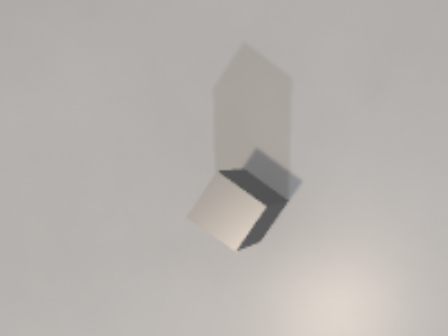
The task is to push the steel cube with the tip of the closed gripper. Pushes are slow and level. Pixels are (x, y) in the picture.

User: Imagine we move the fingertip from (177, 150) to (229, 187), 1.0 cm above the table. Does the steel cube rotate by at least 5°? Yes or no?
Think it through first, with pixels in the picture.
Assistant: In the picture, it goes mostly right.
The center of mass is at (239, 208).
The push's line passes above the center of mass.
Pushing right, above the center of mass, turns it clockwise.
Answer: Yes
